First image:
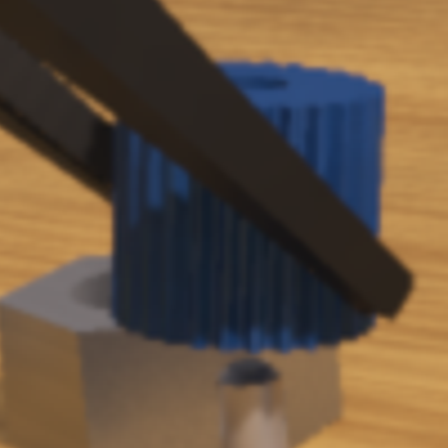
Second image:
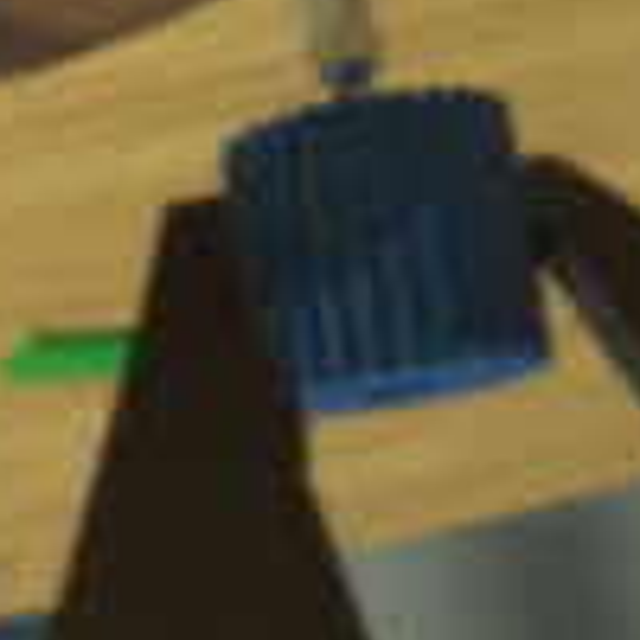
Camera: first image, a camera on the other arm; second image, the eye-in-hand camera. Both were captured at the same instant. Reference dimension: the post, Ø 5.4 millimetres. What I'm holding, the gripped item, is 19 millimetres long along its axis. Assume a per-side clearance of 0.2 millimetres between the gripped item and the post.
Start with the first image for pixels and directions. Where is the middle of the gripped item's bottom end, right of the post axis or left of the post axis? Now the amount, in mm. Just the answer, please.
0.0 mm
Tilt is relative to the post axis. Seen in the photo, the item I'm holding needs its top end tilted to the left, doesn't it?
Yes
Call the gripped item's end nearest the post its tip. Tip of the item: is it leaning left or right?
Left.
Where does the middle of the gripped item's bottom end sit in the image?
x=243, y=319
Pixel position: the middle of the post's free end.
x=247, y=364
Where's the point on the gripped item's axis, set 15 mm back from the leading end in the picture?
x=249, y=135
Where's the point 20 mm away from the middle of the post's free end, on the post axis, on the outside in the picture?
x=226, y=121
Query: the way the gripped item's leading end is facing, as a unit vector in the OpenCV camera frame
[-0.05, 0.96, 0.28]
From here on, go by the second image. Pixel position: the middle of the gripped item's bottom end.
x=365, y=131
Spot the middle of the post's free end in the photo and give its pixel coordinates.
x=353, y=85
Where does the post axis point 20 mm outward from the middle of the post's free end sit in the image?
x=412, y=341
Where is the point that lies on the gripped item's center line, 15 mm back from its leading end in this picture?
x=394, y=332
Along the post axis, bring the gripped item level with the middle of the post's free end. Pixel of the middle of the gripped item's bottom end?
x=354, y=85
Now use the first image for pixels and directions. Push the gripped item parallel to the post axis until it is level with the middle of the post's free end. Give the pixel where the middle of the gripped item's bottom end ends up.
x=247, y=364
